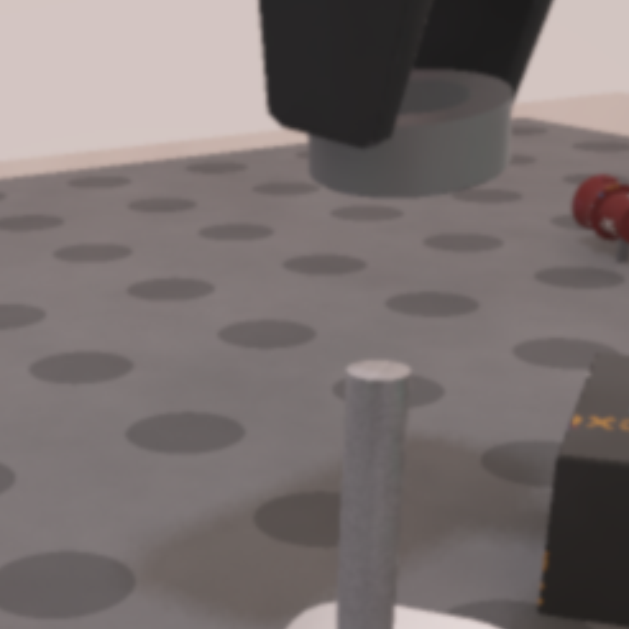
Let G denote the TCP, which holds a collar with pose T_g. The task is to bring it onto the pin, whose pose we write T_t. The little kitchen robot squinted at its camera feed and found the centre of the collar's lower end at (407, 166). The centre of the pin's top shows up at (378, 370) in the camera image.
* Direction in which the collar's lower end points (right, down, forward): [0.09, 0.81, 0.58]
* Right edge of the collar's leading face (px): (508, 162)
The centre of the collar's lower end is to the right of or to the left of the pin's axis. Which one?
Right
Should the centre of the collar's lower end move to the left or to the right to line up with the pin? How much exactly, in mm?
1.9 mm left
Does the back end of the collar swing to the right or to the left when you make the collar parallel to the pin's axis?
Right
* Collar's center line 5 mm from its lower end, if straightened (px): (410, 117)
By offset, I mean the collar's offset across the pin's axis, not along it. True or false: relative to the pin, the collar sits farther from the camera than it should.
True
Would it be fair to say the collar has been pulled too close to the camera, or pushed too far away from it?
pushed
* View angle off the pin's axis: 72°
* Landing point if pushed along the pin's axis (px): (396, 360)
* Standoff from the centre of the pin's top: 21.5 mm
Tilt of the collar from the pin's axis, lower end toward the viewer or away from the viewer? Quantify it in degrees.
7° away
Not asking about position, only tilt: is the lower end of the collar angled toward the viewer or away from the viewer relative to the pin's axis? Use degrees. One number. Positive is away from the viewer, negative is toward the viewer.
7
